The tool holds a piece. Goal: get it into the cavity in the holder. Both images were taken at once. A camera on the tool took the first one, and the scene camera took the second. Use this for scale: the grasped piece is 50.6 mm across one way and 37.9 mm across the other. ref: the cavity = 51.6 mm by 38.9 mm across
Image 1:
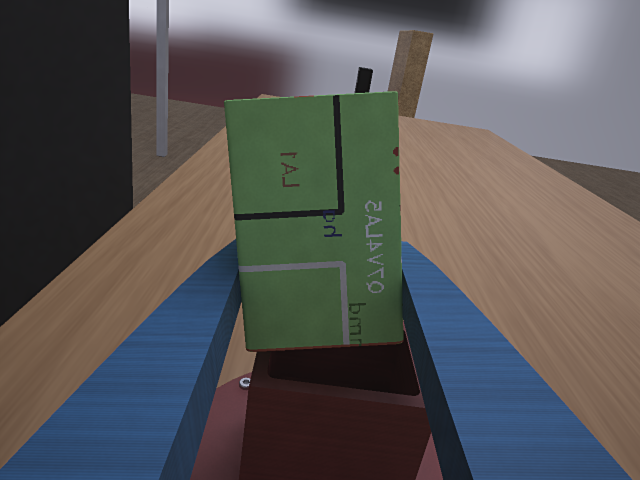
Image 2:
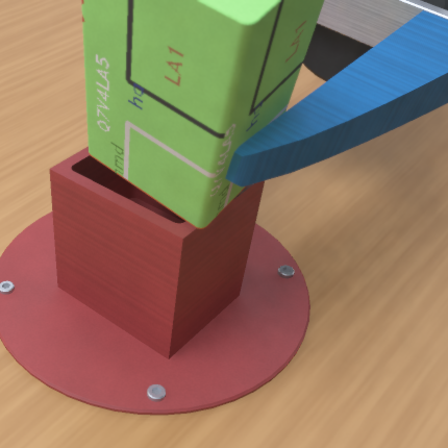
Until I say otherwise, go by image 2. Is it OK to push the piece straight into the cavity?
No. Swing the piece's top 18° away from the camera, pivoting on its tip. Shift the piece 7 mm left and 5 mm away from the camera. Then slide it straight in.
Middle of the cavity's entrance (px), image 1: [342, 349]
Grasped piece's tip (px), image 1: [324, 326]
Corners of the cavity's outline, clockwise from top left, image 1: [278, 310], [404, 327], [421, 397], [265, 377]
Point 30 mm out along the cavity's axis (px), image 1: [357, 278]
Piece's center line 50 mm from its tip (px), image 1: [316, 185]
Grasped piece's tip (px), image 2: [176, 157]
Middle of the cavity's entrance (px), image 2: [155, 171]
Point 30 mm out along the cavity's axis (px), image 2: [161, 92]
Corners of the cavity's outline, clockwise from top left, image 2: [67, 168], [136, 127], [247, 175], [180, 225]
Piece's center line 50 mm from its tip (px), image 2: [194, 34]
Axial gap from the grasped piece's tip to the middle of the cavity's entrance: 9 mm
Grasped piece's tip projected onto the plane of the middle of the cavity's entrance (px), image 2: [174, 180]
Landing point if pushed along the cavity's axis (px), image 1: [320, 347]
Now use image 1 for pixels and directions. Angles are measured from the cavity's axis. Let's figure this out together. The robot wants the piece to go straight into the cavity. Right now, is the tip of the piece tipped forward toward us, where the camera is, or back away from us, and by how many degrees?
Forward toward us, 12 degrees.
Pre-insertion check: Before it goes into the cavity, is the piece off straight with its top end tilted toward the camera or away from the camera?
Its top end is tilted 12° away from the camera.
